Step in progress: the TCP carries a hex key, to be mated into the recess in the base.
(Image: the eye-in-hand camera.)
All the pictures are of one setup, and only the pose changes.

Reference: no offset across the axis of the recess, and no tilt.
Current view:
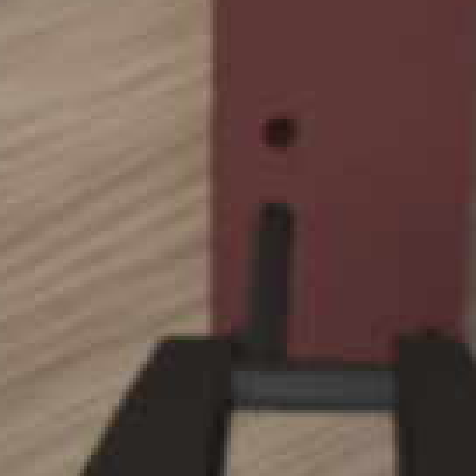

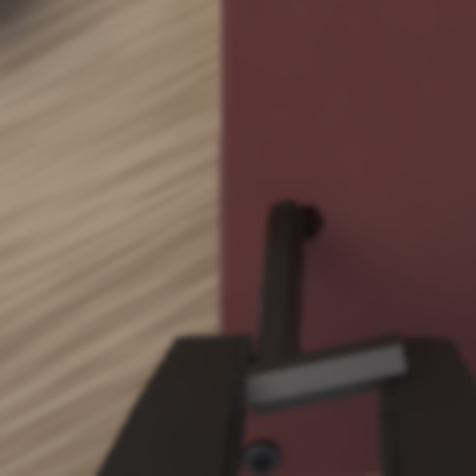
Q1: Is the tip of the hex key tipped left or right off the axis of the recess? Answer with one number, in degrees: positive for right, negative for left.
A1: +8
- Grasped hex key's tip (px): [286, 216]
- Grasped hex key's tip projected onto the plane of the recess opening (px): [285, 214]
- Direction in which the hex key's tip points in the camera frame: [-0.05, -0.28, 0.96]

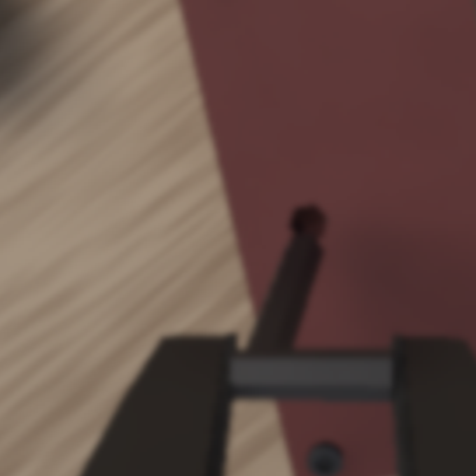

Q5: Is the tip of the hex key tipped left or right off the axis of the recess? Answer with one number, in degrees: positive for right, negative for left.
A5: +4
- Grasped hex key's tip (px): [304, 250]
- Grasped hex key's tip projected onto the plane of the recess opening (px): [307, 221]
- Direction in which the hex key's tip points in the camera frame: [0.05, -0.13, 0.99]
